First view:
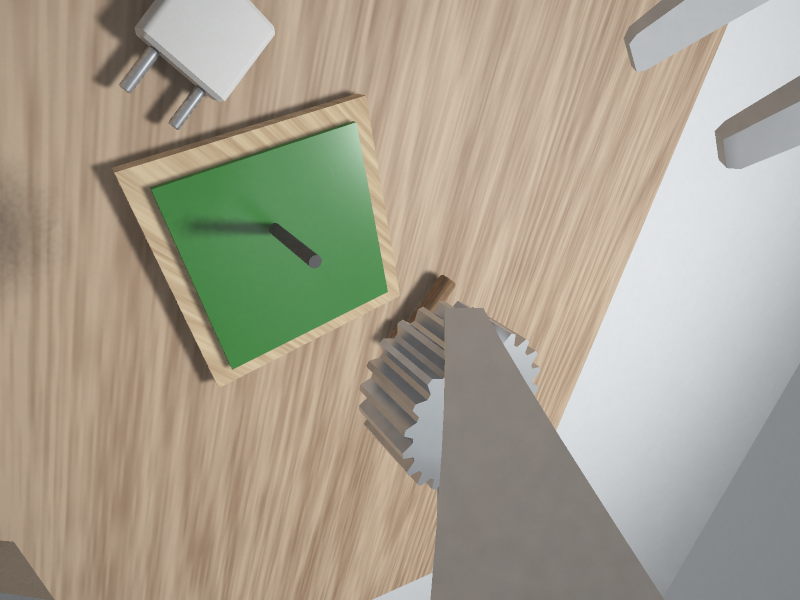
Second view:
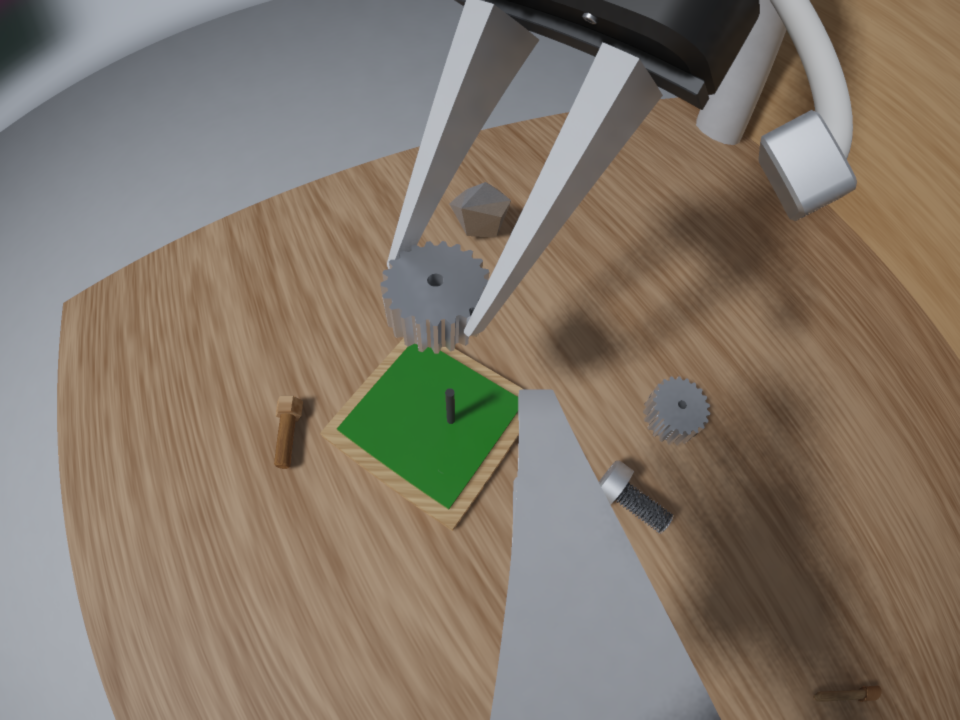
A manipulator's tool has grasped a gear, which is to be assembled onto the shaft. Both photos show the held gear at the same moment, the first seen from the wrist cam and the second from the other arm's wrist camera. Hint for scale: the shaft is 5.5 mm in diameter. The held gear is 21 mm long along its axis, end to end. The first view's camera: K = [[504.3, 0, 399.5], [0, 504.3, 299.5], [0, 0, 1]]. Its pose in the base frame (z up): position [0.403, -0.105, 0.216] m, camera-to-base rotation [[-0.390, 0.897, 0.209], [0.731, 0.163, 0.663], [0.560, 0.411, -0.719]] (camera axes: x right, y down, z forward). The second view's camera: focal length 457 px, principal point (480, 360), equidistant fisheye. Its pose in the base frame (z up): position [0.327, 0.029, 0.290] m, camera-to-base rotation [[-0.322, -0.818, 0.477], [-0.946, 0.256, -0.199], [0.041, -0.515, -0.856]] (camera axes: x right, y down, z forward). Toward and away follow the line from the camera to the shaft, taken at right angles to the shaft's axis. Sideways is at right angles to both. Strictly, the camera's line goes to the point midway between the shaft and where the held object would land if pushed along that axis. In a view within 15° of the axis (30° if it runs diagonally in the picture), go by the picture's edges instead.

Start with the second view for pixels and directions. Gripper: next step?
Shift the gear 4.7 mm to the right and 5.2 mm nearer to the camera. Then slide it straight on.
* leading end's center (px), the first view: (428, 374)
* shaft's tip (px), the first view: (315, 261)
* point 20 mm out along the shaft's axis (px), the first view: (339, 281)
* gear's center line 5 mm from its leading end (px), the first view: (439, 383)
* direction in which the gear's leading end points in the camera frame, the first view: [-0.56, -0.39, 0.73]
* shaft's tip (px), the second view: (449, 392)
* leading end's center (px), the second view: (436, 309)
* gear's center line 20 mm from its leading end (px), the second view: (435, 281)
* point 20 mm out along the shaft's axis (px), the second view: (449, 375)
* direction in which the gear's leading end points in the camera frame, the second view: [-0.06, 0.50, 0.86]
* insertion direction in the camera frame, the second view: [-0.04, 0.51, 0.86]
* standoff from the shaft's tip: 72.9 mm
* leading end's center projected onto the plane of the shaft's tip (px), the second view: (441, 384)
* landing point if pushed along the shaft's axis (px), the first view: (316, 278)
